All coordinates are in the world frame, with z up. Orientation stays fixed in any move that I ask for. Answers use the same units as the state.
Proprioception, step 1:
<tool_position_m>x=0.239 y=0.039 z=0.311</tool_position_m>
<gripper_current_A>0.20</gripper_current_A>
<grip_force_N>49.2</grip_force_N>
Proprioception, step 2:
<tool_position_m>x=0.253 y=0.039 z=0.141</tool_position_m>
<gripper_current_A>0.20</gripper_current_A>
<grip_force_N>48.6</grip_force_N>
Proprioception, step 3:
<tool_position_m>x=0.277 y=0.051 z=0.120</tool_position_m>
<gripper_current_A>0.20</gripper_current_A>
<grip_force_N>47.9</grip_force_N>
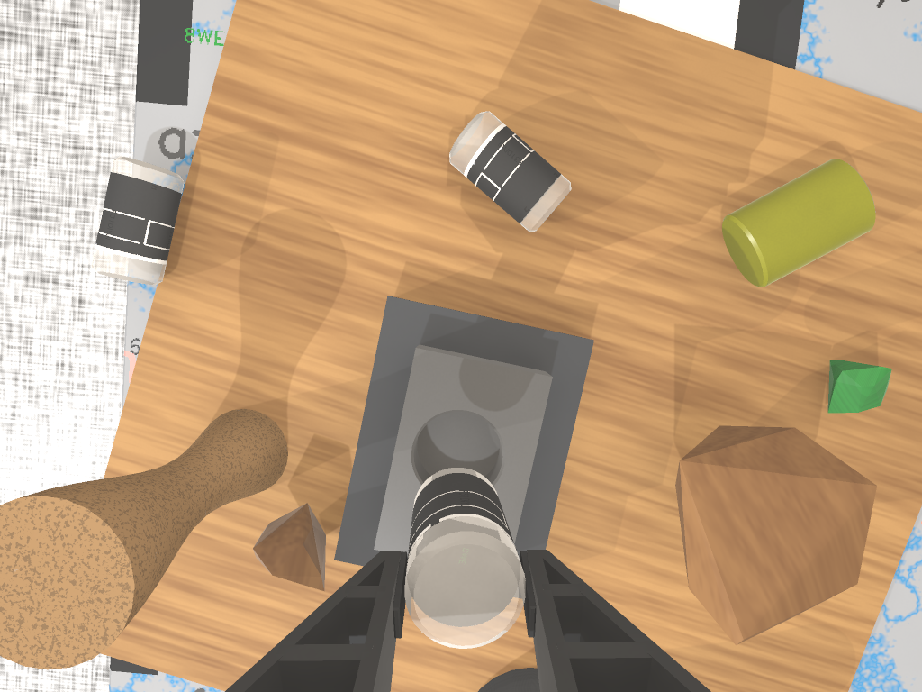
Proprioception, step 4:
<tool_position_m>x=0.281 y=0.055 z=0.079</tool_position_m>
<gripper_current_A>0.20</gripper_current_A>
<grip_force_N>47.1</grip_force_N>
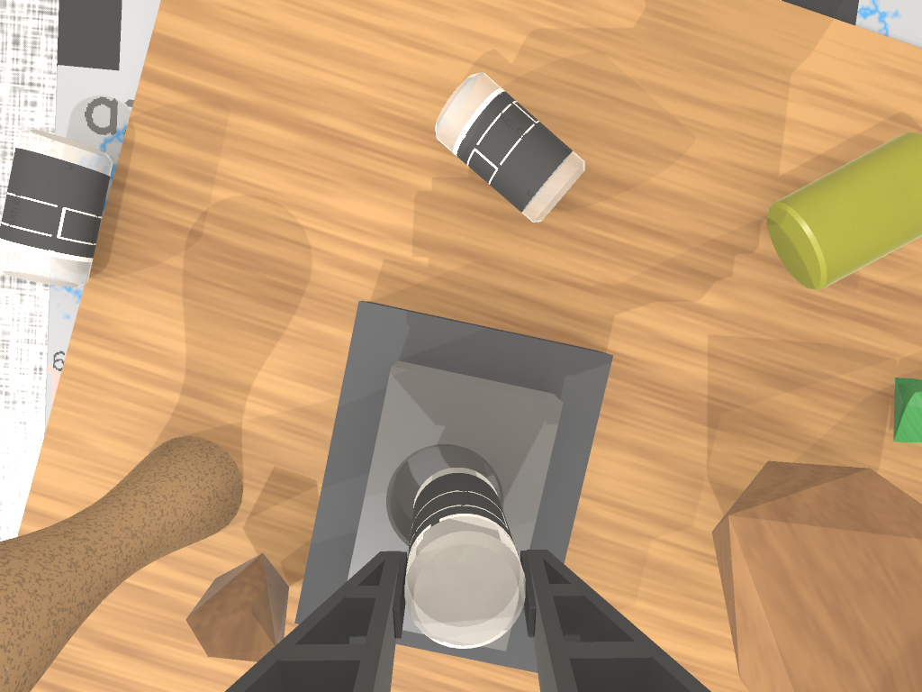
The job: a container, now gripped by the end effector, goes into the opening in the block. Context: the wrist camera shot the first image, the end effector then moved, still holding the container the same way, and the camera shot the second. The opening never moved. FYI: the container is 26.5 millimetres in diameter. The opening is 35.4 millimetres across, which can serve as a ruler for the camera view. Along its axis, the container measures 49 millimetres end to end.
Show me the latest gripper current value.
0.20 A
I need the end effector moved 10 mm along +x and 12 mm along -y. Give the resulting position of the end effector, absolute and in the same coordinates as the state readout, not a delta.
x=0.291 y=0.043 z=0.079
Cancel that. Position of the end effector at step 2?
x=0.253 y=0.039 z=0.141
